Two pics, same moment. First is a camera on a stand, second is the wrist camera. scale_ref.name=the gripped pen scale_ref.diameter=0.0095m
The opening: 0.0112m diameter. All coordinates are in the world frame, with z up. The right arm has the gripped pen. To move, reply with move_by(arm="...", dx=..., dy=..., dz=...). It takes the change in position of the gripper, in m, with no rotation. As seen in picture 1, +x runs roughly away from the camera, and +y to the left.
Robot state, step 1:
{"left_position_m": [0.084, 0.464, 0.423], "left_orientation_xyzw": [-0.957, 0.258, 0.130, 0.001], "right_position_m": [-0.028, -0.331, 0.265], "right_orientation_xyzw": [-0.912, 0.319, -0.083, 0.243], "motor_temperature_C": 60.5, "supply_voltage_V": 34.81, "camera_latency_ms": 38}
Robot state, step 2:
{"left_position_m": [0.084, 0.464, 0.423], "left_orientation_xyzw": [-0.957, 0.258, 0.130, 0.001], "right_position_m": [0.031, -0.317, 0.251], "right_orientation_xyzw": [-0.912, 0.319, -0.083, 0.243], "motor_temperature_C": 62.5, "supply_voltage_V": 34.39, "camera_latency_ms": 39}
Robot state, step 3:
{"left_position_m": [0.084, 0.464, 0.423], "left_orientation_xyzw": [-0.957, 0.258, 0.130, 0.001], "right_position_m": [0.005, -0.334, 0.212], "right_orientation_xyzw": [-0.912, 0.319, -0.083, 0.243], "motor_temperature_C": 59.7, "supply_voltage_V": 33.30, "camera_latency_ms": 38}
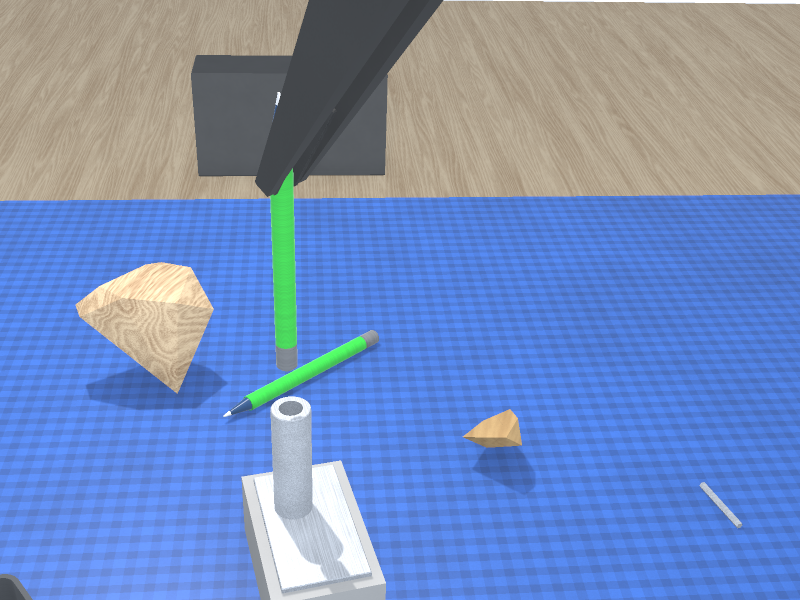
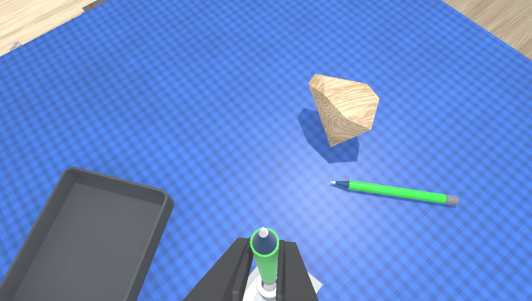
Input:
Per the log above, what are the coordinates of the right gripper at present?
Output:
[0.005, -0.334, 0.212]
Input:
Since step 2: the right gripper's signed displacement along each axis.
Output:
[-0.026, -0.017, -0.039]
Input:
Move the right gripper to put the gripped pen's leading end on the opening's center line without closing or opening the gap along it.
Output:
move_by(arm="right", dx=-0.001, dy=-0.001, dz=0.000)
